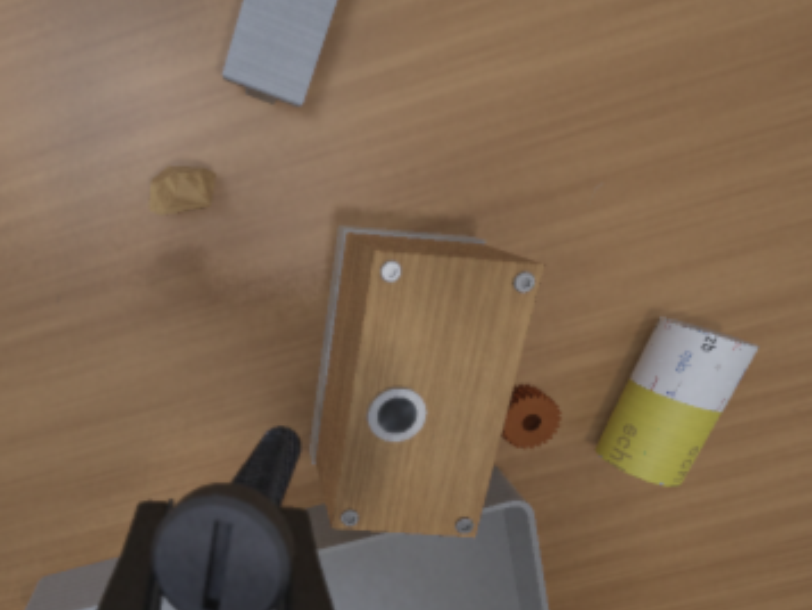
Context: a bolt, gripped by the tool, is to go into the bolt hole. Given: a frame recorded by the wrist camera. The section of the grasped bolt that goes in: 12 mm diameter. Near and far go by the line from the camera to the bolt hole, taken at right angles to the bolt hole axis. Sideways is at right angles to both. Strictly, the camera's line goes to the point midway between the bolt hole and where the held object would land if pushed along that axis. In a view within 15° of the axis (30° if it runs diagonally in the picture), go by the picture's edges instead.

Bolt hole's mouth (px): (397, 415)
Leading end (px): (281, 445)
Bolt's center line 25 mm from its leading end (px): (267, 471)
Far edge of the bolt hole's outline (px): (402, 432)
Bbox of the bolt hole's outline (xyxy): [377, 396, 417, 433]
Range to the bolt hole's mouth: 19.6 cm
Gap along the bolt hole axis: 23 mm
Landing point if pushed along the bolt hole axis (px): (277, 412)
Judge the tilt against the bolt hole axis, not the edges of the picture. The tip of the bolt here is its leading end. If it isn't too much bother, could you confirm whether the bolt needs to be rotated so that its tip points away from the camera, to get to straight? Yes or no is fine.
No
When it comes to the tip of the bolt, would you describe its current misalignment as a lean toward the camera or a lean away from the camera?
Away
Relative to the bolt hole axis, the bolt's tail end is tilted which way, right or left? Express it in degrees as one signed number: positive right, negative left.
-6
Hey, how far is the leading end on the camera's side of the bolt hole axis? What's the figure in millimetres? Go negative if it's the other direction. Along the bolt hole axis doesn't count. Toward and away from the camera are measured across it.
15
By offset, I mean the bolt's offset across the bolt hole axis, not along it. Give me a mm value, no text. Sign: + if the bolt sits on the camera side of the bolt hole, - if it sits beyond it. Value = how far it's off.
15
